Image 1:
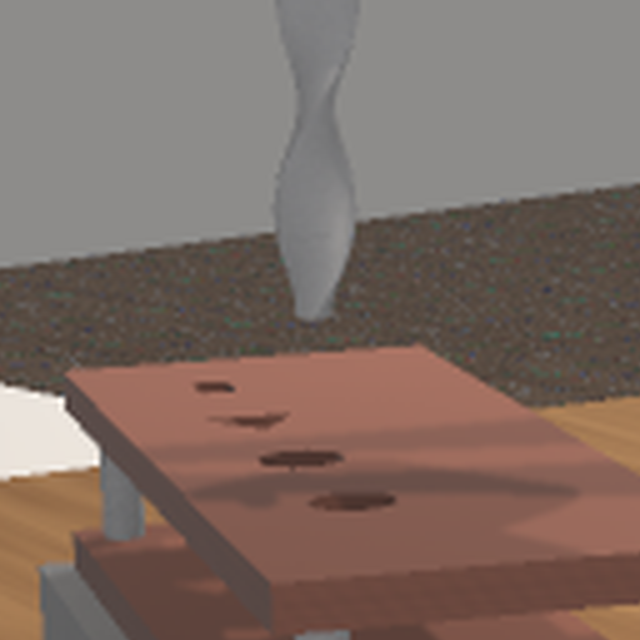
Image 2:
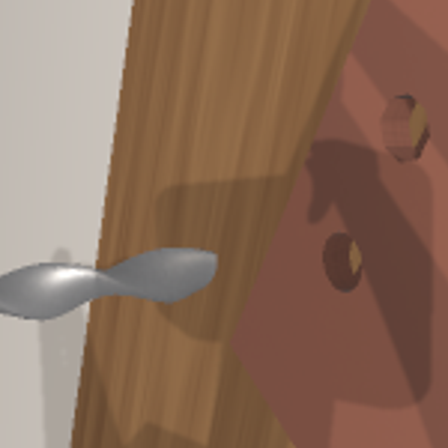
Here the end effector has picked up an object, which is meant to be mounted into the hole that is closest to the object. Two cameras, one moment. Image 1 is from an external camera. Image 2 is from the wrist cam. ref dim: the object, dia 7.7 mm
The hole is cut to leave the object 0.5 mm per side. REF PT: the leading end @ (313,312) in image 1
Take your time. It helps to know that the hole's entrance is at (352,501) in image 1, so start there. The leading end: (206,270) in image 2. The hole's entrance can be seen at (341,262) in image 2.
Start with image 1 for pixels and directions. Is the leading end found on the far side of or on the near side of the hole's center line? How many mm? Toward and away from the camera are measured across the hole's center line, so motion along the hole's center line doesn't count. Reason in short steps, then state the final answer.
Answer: Image 1: leading end at (313,312), hole at (352,501)
Image 2: leading end at (206,270), hole at (341,262)
Let g be the gap along the axis, d the offset away from image 1's camera, and s the offset to the right in image 1
s ≈ -3.0 mm
In image 1 it looks 17.9 mm out along the axis: 0.98 g + 0.2 d = 17.9
In image 2 it looks 18.5 mm out along the axis: 0.8 g - 0.51 d - 0.33 s = 18.5
Solving: g = 19.1 mm, d = -4.3 mm
So: 4.3 mm to the near side
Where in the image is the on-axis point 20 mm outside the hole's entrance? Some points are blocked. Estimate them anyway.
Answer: (345,296)
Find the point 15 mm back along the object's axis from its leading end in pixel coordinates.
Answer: (315,152)
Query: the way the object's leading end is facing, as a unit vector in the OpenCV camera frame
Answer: [-0.02, 0.95, 0.32]
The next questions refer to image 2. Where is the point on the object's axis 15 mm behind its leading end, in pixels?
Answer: (113,282)
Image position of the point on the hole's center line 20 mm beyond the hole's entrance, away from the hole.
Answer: (220,270)
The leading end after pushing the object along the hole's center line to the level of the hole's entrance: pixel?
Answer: (319,262)
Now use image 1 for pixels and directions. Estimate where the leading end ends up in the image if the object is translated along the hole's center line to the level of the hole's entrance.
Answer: (321,512)
